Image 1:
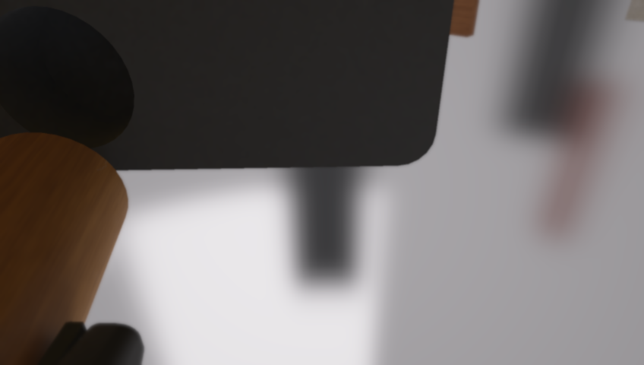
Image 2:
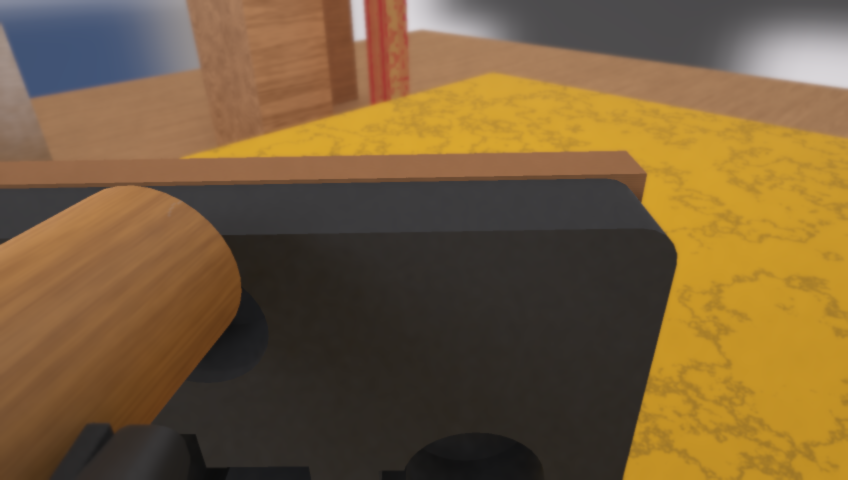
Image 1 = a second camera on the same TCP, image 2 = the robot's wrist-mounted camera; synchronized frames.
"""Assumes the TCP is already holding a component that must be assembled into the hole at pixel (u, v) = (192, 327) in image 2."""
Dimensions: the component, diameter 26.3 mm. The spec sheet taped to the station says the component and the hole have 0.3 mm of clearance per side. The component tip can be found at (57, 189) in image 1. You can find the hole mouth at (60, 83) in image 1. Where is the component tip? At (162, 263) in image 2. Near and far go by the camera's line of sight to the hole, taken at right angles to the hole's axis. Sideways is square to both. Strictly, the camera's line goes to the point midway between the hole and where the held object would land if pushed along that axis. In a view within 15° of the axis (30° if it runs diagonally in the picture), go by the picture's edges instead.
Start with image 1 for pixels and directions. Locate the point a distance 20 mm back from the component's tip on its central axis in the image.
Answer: (8, 262)
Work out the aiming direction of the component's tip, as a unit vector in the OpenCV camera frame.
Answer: [-0.15, -0.55, 0.82]
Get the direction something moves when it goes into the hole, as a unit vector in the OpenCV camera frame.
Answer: [0.00, -0.52, 0.86]
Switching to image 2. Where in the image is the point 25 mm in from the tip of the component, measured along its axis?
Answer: (31, 374)
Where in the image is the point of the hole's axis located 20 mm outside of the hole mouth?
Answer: (142, 413)
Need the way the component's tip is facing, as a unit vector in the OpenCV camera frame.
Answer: [0.15, -0.45, 0.88]
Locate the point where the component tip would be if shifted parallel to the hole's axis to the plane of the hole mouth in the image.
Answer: (183, 237)
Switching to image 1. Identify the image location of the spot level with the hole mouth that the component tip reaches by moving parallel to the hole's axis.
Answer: (77, 169)
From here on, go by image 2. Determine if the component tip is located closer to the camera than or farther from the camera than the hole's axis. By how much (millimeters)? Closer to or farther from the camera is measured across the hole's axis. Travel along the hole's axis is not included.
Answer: closer, 16 mm
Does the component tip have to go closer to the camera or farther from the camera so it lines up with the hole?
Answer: farther
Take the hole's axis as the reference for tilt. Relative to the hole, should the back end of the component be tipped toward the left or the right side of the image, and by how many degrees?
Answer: Toward the right side, 9 degrees
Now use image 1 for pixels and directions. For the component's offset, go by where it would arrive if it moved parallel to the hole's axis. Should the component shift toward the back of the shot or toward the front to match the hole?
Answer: Toward the front
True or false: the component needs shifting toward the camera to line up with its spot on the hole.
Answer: True
